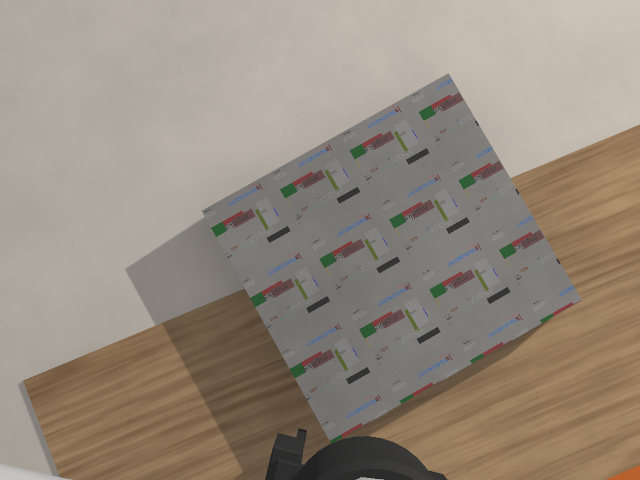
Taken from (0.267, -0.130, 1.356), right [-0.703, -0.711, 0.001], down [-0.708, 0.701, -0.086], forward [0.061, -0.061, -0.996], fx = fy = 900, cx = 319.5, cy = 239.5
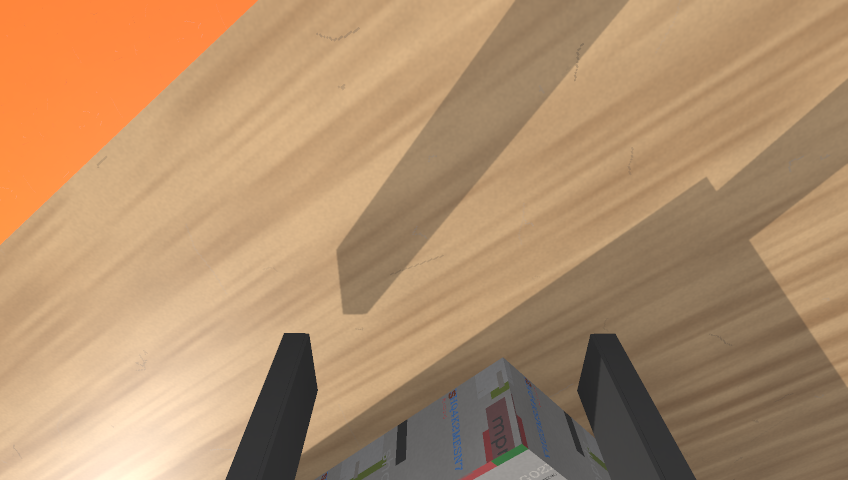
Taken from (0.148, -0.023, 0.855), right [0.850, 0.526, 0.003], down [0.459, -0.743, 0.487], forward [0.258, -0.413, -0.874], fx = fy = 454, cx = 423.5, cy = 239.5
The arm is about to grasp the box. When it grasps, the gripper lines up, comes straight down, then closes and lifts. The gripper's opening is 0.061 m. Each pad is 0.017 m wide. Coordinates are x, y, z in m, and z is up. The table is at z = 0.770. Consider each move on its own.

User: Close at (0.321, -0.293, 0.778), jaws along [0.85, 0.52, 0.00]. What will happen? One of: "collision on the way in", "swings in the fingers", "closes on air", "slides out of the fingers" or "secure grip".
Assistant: slides out of the fingers

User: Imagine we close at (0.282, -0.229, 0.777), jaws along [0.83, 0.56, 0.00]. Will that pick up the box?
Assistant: No
